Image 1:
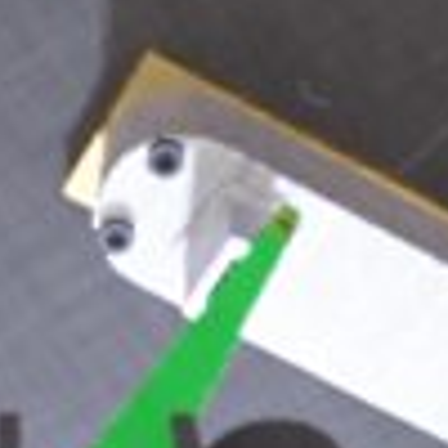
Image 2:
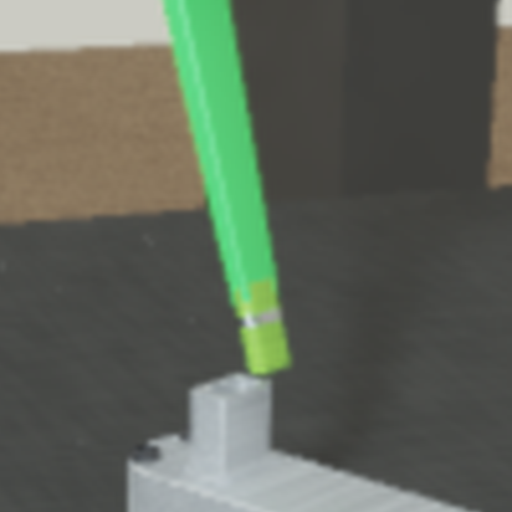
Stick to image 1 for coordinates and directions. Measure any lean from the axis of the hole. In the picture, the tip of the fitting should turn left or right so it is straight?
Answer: left

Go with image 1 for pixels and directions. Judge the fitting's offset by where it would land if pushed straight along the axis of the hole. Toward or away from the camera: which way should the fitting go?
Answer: Away from the camera

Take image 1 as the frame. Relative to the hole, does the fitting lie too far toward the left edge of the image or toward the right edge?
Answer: It lies too far toward the right edge.

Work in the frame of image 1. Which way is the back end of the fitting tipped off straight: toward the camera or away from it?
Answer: The back end is tipped toward the camera.

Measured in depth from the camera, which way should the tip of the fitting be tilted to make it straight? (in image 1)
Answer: Toward the camera

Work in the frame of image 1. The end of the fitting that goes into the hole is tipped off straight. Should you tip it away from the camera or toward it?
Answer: toward
